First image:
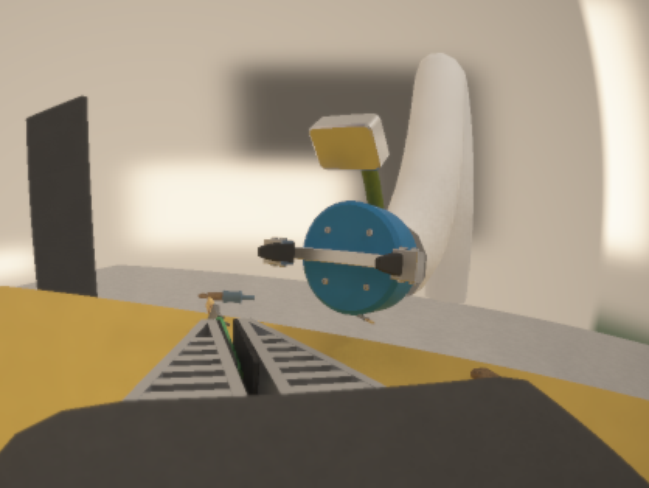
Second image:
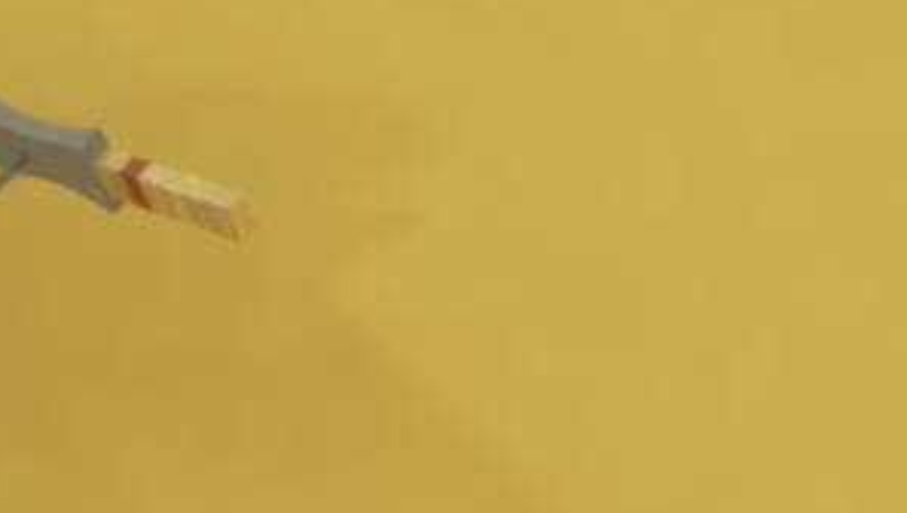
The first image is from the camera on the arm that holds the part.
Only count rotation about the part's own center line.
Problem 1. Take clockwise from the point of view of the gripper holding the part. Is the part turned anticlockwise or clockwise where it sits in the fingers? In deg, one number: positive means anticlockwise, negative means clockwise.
-21
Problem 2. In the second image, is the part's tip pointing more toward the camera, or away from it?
toward
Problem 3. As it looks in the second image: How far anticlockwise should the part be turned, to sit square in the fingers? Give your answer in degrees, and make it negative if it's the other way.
-21
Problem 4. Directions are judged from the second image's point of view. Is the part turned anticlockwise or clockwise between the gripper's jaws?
anticlockwise
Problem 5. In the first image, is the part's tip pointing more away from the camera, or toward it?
away
